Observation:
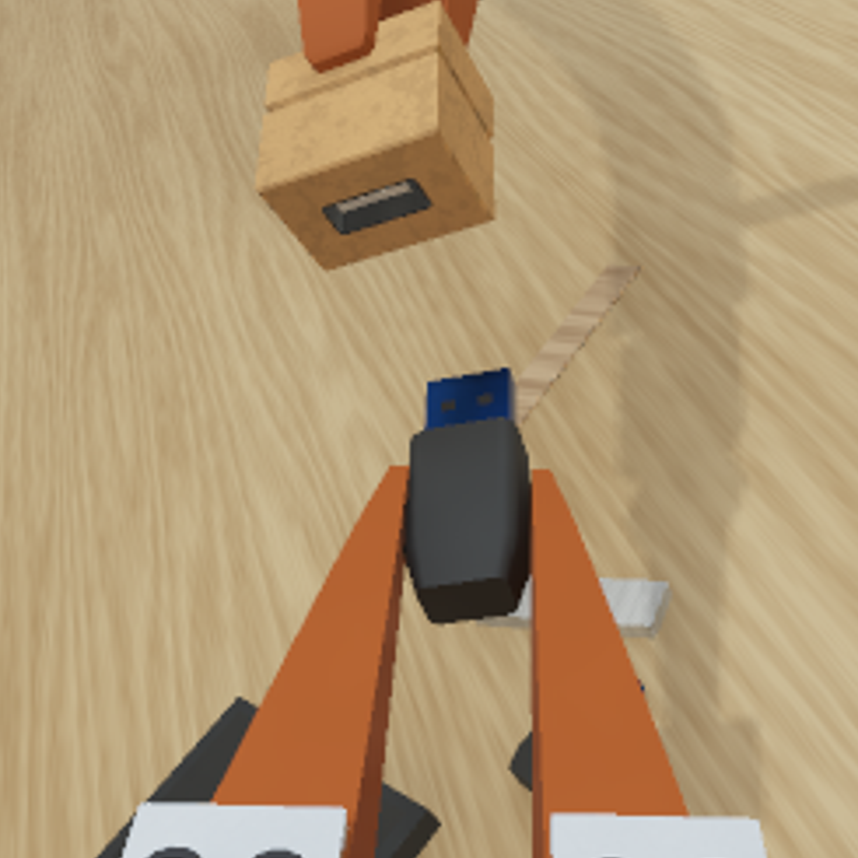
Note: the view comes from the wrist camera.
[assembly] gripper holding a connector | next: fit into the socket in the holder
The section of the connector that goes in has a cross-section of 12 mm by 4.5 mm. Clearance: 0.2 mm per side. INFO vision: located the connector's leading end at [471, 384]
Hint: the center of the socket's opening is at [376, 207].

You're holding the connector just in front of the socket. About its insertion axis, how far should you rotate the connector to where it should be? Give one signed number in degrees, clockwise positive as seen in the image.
-9.2°
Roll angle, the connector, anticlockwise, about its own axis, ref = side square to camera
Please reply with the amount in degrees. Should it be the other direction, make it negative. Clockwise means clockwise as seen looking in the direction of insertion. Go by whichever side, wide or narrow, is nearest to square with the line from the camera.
15.6
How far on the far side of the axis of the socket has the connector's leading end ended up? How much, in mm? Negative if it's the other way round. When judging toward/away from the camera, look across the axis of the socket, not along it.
29
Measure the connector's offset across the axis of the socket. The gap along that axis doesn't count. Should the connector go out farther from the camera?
No
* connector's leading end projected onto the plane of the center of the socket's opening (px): [471, 351]
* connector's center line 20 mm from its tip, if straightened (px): [472, 508]
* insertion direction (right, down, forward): [-0.01, -0.86, 0.51]
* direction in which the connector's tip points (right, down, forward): [0.01, -0.76, 0.66]
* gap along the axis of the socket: 6 mm
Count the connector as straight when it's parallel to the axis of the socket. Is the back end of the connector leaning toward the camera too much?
Yes
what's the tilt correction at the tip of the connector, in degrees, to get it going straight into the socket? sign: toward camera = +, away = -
+10.1°
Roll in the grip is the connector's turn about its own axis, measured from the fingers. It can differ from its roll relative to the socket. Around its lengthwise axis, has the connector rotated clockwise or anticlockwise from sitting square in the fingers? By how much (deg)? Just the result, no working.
15.0° anticlockwise
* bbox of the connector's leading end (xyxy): [426, 365, 516, 402]
